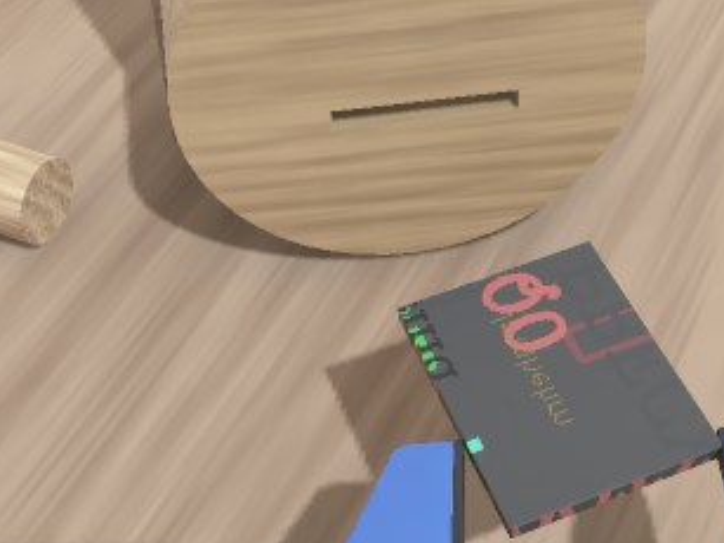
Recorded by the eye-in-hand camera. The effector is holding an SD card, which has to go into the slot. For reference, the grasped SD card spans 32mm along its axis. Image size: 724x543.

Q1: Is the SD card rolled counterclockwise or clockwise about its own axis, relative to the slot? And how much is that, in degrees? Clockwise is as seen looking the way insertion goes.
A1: Counterclockwise, 4°

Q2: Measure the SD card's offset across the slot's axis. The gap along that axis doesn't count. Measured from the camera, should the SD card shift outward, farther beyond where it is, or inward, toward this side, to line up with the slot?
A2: Outward

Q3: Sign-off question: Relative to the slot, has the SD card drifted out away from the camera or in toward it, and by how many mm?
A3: In toward the camera, 4 mm

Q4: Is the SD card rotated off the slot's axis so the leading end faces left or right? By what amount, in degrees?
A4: Left, 12°

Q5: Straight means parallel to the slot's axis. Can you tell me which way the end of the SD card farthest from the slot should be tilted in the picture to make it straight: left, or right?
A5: Left
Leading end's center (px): (494, 279)
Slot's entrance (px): (425, 110)
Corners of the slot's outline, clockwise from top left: (330, 111), (519, 90), (518, 109), (331, 131)
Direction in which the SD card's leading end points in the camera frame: [-0.37, -0.67, 0.65]
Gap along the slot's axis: 36 mm
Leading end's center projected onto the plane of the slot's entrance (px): (440, 83)
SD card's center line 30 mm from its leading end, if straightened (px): (553, 492)
